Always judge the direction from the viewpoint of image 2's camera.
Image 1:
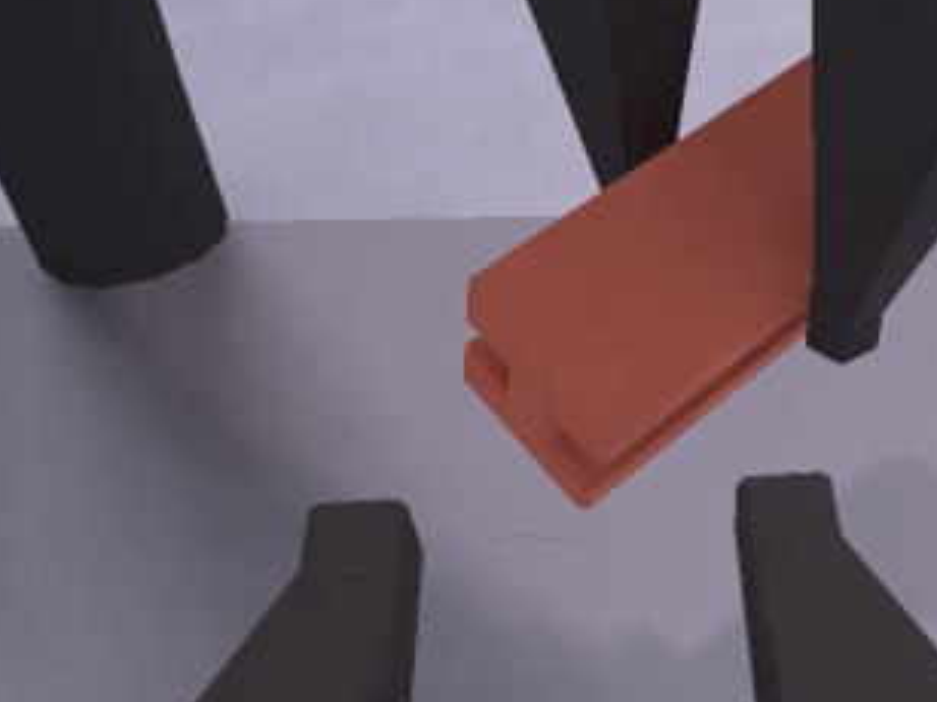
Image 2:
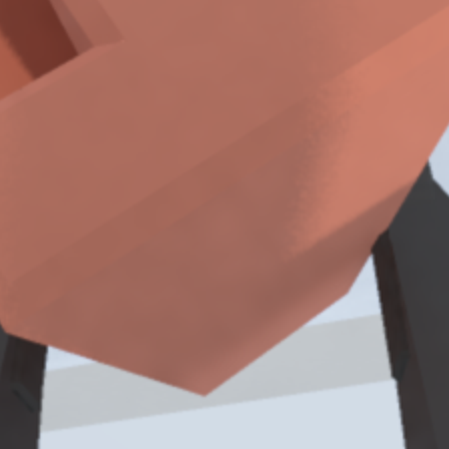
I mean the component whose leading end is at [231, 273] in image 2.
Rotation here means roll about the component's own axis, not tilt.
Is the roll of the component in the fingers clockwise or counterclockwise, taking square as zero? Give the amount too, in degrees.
counterclockwise, 31°

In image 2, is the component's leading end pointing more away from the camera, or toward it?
away
